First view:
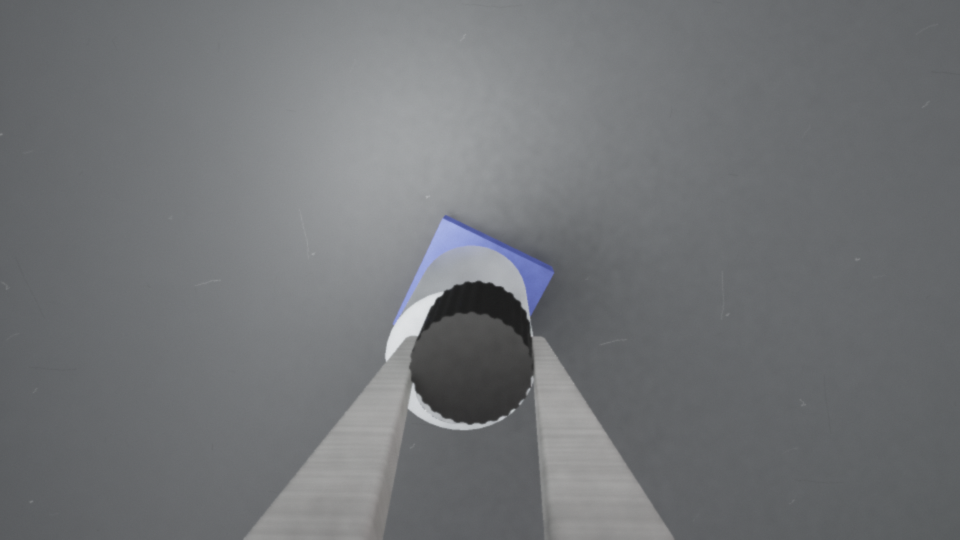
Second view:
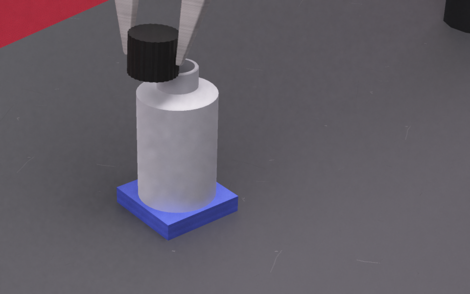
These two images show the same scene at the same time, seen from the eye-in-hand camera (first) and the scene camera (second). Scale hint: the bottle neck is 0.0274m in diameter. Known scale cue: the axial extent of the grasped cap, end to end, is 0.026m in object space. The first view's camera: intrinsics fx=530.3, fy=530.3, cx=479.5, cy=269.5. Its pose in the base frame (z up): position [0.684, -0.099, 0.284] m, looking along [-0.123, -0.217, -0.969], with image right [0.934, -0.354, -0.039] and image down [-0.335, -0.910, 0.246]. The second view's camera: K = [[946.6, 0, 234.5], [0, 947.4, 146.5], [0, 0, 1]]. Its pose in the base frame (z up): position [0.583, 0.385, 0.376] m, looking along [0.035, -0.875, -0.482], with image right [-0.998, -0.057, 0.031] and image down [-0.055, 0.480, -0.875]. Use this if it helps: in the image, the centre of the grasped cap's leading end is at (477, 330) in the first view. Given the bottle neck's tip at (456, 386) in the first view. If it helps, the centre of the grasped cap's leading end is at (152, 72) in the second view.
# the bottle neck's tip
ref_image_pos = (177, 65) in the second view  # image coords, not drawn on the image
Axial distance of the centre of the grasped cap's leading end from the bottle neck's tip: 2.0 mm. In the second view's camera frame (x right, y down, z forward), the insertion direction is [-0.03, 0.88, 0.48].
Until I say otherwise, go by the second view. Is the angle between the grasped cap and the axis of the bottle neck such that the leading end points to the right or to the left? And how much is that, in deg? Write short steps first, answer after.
Leading end at (152, 72)
20 mm back along its center line: (153, 42)
If it were straight, that would be at (152, 42)
The difference has a component of 1.3 px to the right
At about 1.64 px/mm, that's 1.3 / 1.64 = 0.8 mm
Its rear end leans asin(0.8 / 20) = 2° that way, so its leading end points to the left
=> Left, 2 deg
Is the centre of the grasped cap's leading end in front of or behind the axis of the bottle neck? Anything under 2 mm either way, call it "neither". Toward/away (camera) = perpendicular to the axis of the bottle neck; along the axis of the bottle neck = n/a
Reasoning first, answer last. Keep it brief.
The second view: leading end at (152, 72), bottle neck at (177, 65)
The first view: leading end at (477, 330), bottle neck at (456, 386)
Let g be the gap along the axis, d the offset away from the second view's camera, and s the offset to the right in the second view
s ≈ -15.4 mm
In the second view it looks -4.1 mm out along the axis: 0.91 g + 0.41 d + 0.01 s = -4.1
In the first view it looks 3.4 mm across the axis (right is positive): 0.61 d - 0.79 s = 3.4
Solving: g = 2.1 mm, d = -14.4 mm
=> In front
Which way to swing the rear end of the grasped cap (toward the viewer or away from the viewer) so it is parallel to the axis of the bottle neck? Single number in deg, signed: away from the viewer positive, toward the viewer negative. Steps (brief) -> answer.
If it were straight, the grasped cap would be seen about 66° from end-on
It's seen about 67° from end-on
Its rear end leans 67 - 66 = 1° away from the viewer, so its leading end points toward the viewer
=> -1
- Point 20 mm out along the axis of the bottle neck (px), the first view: (450, 418)
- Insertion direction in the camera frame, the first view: [0.04, -0.25, 0.97]
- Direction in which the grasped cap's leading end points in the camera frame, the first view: [0.06, -0.28, 0.96]
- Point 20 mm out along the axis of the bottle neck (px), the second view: (177, 36)
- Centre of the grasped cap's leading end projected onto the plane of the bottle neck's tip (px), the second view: (152, 75)
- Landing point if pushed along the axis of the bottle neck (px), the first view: (477, 328)
